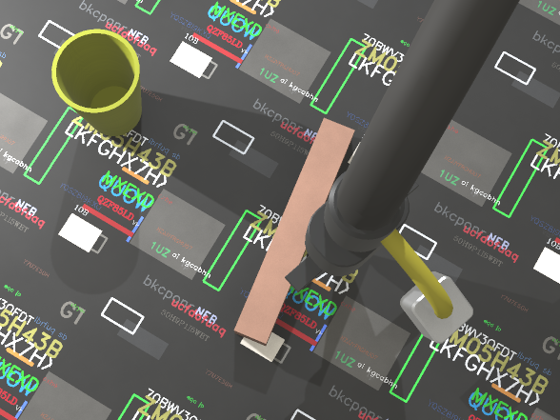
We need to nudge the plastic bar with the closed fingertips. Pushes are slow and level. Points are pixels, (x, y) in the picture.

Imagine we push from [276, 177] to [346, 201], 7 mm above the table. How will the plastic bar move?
It slides, and turns clockwise by about 30° (seen from above).
